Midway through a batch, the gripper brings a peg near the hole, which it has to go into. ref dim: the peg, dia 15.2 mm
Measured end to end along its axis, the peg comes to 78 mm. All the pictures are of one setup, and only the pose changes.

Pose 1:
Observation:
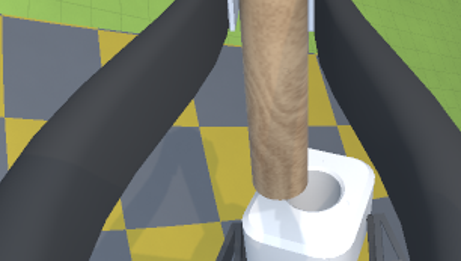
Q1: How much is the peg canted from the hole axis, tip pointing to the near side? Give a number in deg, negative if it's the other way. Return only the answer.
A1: 0
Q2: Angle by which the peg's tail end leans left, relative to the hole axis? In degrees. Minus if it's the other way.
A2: 0
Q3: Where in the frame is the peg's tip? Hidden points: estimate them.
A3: [280, 184]

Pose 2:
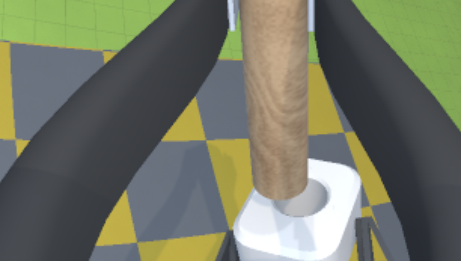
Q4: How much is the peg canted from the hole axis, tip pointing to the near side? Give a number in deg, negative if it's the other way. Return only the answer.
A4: -1
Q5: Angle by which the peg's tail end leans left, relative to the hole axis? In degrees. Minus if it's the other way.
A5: -4
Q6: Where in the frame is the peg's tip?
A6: [280, 184]

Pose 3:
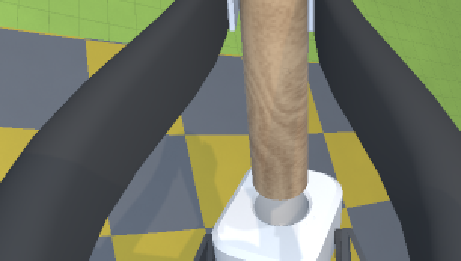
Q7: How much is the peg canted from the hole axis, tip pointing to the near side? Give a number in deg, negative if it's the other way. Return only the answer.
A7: 0
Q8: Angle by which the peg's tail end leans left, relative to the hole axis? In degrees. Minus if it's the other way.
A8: 0
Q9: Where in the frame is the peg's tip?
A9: [280, 184]

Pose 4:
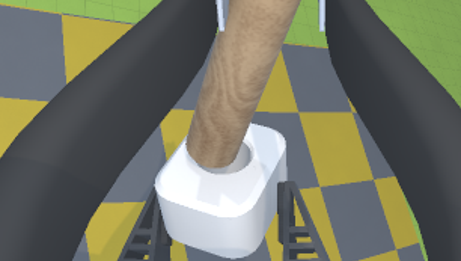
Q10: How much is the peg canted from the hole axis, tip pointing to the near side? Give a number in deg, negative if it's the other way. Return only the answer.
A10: -13
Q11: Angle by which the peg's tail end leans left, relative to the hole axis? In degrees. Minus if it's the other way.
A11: -16
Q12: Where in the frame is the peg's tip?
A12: [210, 150]

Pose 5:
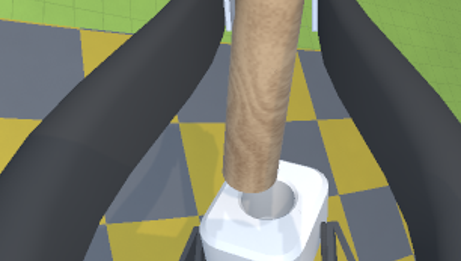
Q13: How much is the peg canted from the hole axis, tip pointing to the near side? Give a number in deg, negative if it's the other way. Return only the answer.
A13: -1
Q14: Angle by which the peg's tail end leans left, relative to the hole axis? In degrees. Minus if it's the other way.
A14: -8
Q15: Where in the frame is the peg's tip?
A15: [249, 177]

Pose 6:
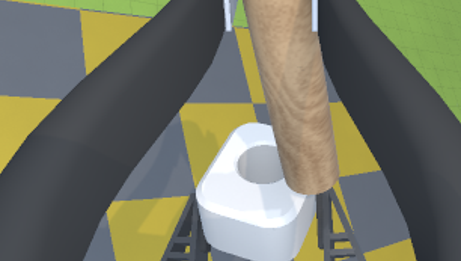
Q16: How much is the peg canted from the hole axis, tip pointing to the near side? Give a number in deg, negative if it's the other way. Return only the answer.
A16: 1
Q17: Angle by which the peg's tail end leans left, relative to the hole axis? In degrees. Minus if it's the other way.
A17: 8
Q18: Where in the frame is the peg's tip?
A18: [312, 178]

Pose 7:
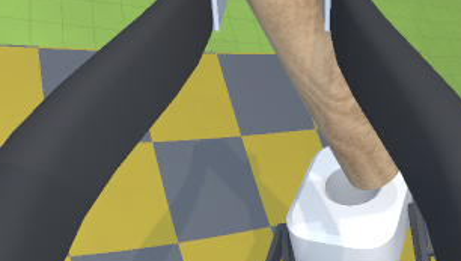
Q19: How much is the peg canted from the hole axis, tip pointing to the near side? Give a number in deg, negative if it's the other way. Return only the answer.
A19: 1
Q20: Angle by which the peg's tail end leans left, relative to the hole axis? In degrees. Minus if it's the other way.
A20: 17
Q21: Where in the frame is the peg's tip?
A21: [376, 172]

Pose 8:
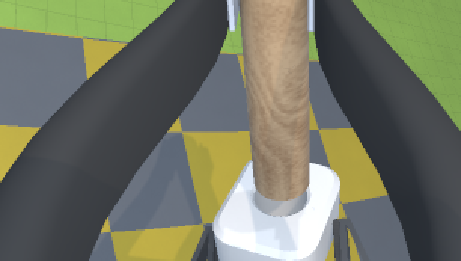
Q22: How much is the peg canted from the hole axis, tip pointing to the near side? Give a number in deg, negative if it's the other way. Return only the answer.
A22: 0
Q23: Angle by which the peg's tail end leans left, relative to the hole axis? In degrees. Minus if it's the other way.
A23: 0
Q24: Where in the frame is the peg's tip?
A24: [282, 185]
